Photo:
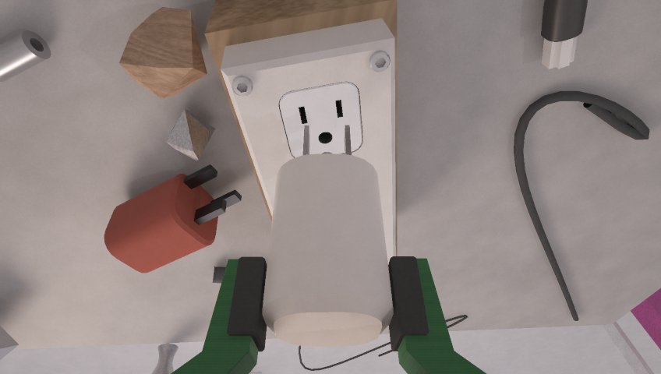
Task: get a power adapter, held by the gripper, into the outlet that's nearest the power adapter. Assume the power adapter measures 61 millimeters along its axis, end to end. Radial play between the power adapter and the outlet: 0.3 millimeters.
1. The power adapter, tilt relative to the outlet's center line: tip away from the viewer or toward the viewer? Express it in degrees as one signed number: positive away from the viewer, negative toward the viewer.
-7

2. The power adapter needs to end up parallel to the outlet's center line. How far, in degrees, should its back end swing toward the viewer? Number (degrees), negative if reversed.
7

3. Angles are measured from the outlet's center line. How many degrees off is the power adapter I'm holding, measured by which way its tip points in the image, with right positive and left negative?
8°

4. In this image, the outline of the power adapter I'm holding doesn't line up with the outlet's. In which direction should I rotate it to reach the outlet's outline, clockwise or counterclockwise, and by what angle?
Counterclockwise, 7°.

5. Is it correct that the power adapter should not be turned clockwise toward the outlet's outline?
Yes

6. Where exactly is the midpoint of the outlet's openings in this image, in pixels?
(323, 124)

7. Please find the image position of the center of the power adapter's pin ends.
(327, 143)

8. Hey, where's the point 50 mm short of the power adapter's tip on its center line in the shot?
(327, 285)

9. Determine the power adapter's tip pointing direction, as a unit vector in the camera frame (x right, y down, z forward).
[0.00, -0.78, 0.63]

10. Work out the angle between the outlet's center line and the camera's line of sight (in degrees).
34°

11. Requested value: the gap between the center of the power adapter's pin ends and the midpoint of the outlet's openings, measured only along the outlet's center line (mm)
11.5 mm

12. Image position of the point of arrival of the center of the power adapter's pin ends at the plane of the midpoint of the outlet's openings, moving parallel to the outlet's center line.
(323, 124)

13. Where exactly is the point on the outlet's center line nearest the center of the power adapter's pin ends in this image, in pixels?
(327, 143)
